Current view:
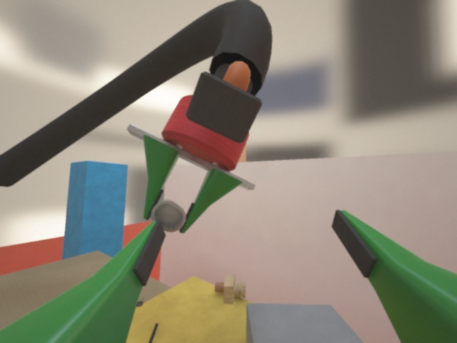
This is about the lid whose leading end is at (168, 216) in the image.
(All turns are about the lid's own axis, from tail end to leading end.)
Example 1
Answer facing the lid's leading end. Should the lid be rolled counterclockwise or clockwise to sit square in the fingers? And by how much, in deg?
12° counterclockwise
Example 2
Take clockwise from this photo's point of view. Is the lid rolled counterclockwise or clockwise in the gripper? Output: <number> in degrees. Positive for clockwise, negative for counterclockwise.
12
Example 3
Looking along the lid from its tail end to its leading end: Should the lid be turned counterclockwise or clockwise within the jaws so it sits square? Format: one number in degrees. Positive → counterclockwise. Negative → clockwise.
-12
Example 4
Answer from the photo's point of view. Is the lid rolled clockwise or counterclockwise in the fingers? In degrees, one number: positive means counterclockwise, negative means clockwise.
-12
